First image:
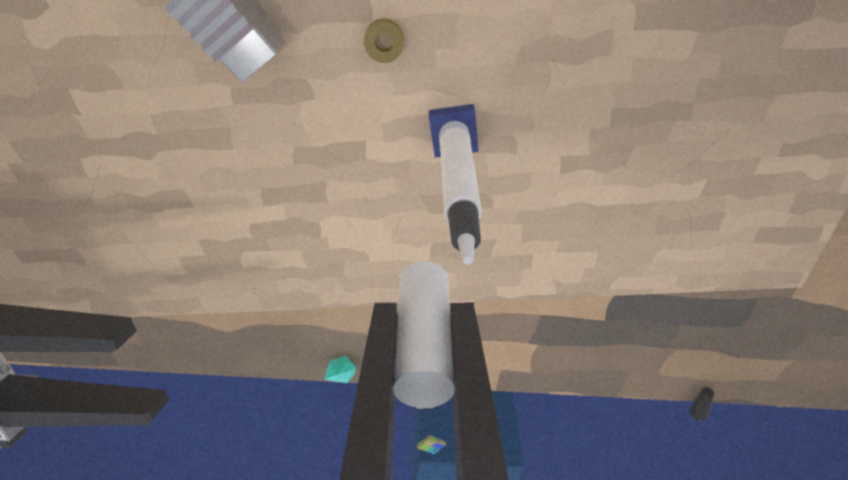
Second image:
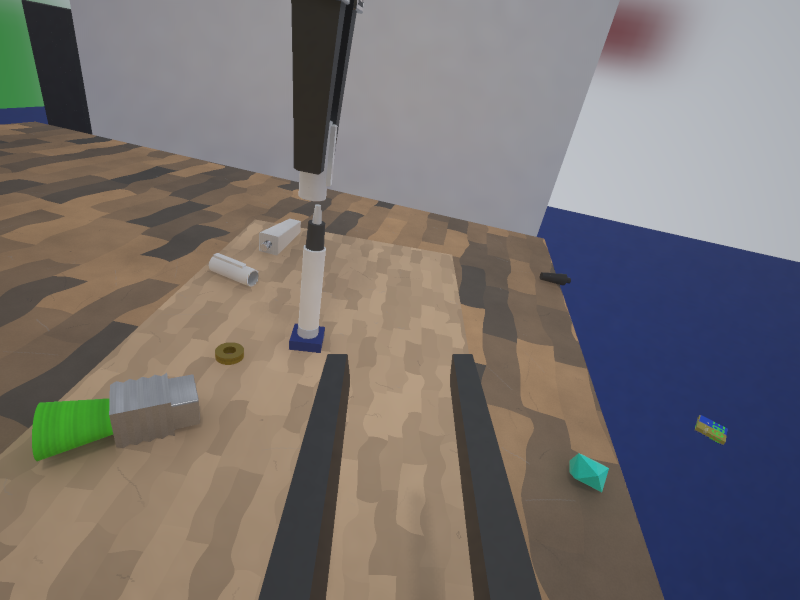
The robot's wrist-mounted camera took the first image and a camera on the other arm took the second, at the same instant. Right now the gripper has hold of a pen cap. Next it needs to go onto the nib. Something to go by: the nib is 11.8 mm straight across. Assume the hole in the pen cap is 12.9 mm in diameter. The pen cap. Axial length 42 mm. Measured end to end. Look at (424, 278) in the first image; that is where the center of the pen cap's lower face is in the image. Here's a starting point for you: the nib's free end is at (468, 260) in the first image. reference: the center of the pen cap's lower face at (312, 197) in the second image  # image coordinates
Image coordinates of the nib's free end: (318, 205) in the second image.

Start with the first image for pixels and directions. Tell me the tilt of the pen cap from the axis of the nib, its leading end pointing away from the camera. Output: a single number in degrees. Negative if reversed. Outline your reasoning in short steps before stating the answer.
Leading end at (424, 278)
30 mm back along its center line: (424, 353)
If it were straight, that would be at (424, 353)
The difference has a component of 0.0 px closer to the camera
At about 2.4 px/mm, that's 0.0 / 2.4 = 0.0 mm
Its rear end leans asin(0.0 / 30) = 0° that way
=> 0
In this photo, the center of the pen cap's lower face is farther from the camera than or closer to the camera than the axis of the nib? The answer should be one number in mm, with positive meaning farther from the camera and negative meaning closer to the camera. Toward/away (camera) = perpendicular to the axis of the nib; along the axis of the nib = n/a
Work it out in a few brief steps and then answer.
The first image: leading end at (424, 278), nib at (468, 260)
The second image: leading end at (312, 197), nib at (318, 205)
Let g be the gap along the axis, d the offset away from the first image's camera, and s the offset to the right in the first image
s ≈ -14.8 mm
In the first image it looks 4.3 mm out along the axis: 0.65 g + 0.76 d + 0.05 s = 4.3
In the second image it looks 4.2 mm out along the axis: 0.95 g - 0.05 d + 0.31 s = 4.2
Solving: g = 9.2 mm, d = -1.2 mm
=> -1.2
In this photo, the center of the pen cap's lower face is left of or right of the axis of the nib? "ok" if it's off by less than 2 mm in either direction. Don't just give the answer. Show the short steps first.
Leading end at (424, 278), nib at (468, 260)
Gap along the axis ≈ 9.1 mm
Pushed straight on, it lands at (424, 260)
Its miss has a component of 44.3 px left
Scale that way ≈ 2.99 px/mm
Offset = 44.3 / 2.99 = 14.8 mm
=> left
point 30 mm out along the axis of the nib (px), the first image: (475, 328)
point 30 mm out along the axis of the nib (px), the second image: (322, 155)
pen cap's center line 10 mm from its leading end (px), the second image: (313, 179)
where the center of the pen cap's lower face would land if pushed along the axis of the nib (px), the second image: (311, 212)
